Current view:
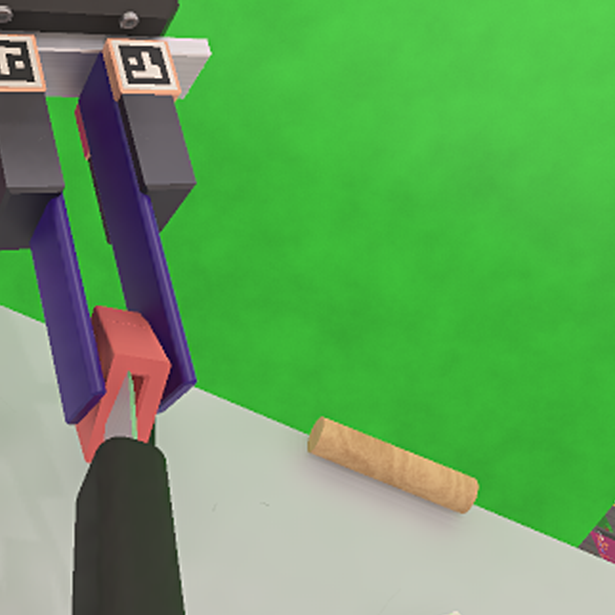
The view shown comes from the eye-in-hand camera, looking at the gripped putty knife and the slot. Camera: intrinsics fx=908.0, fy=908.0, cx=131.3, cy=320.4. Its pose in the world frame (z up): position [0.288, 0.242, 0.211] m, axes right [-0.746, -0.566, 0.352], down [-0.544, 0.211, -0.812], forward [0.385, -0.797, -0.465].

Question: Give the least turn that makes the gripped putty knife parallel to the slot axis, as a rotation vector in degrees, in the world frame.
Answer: [4, 2, 8]
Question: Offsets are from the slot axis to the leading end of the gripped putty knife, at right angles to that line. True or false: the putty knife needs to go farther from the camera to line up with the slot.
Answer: True
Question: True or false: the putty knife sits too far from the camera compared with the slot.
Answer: False
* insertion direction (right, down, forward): [-0.19, -0.39, 0.90]
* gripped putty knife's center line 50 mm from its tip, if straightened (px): (171, 538)
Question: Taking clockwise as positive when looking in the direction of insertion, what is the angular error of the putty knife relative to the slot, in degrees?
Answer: 5.1°
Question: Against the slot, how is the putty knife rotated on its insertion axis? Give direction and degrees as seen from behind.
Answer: Clockwise 5.1°
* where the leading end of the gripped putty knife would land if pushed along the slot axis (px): (112, 385)
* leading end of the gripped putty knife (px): (117, 398)
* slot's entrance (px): (127, 413)
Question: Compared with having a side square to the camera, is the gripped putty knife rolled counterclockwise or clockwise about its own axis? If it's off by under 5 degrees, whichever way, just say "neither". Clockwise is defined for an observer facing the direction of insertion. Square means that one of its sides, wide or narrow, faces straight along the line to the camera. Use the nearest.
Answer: clockwise
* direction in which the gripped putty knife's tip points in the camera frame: [-0.03, -0.40, 0.91]
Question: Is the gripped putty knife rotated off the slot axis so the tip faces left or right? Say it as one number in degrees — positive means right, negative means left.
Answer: 9.0
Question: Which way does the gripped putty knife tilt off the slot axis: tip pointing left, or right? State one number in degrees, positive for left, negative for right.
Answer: -9.0
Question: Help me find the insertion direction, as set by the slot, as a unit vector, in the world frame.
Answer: [0.70, -0.69, -0.17]
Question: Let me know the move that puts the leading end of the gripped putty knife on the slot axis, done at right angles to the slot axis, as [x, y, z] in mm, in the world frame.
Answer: [-4.5, -3.2, -5.6]
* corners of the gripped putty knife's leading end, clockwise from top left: (127, 371), (129, 371), (107, 424), (105, 424)
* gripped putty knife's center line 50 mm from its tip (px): (123, 545)
